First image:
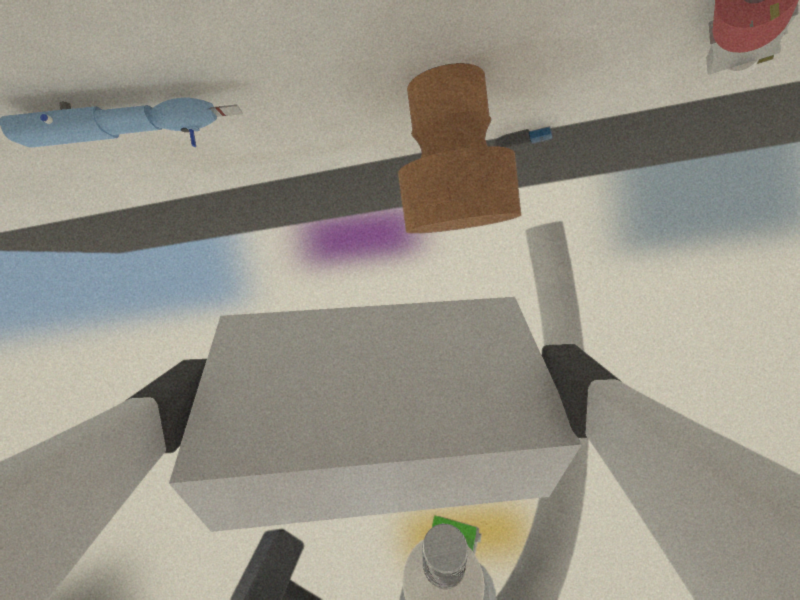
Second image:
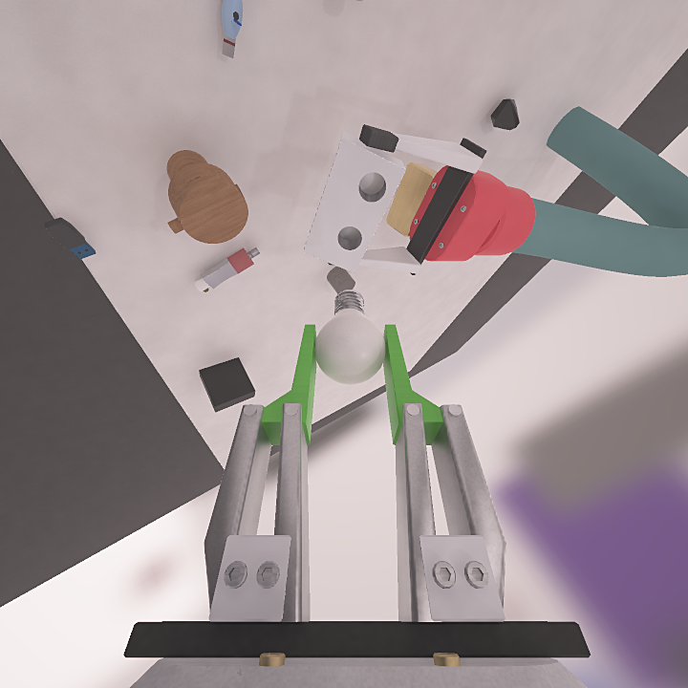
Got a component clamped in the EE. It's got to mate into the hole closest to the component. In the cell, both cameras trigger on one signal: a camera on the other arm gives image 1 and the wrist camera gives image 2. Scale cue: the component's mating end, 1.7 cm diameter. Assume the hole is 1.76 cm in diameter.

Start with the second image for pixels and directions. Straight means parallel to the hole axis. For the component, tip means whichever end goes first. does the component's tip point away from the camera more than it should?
no

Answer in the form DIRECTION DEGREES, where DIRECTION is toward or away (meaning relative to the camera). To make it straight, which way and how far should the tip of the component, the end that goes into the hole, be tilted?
away 3.7

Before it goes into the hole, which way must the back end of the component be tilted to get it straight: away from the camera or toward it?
The back end must be tilted 3.7° toward the camera.

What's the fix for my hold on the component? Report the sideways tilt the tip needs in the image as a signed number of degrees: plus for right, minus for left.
2.3°

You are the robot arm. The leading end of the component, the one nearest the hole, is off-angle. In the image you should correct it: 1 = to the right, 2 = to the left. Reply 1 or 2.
1

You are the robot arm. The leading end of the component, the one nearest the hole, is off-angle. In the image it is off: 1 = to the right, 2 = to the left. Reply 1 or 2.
2

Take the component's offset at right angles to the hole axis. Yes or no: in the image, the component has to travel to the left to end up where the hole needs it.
Yes

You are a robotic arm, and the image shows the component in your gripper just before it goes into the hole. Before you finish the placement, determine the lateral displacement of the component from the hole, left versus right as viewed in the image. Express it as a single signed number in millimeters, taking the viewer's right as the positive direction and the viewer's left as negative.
+1.5 mm

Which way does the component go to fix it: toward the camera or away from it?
Toward the camera, 7.6 mm.
